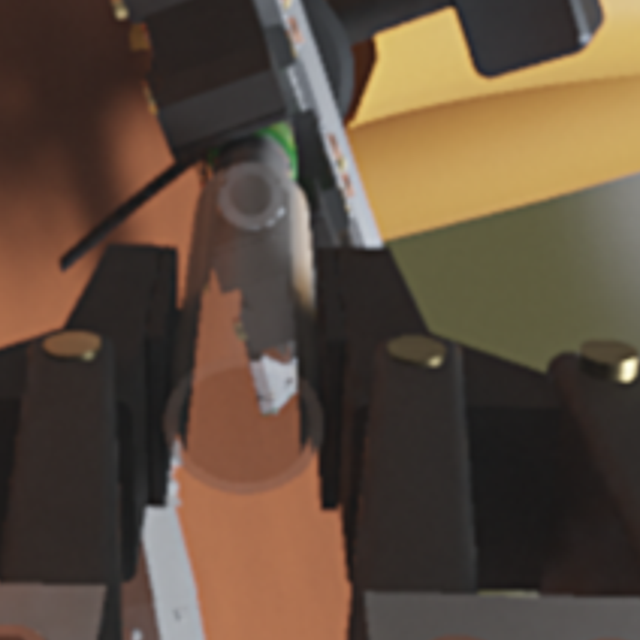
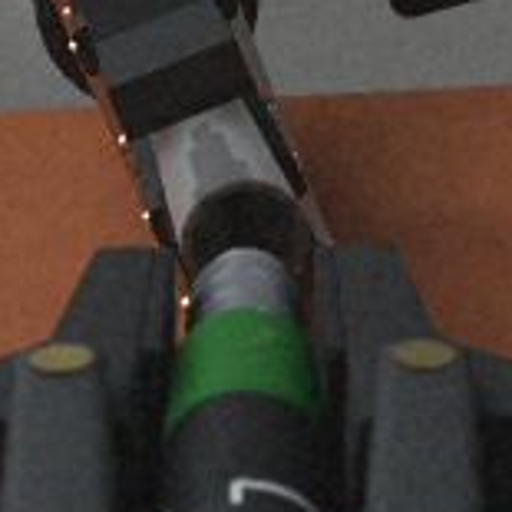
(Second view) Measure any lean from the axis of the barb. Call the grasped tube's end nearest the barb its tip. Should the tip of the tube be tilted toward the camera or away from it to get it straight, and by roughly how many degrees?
Away from the camera, 3°
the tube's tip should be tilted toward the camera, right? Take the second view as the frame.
no
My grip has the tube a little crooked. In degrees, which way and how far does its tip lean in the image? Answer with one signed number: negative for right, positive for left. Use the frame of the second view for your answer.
-7°
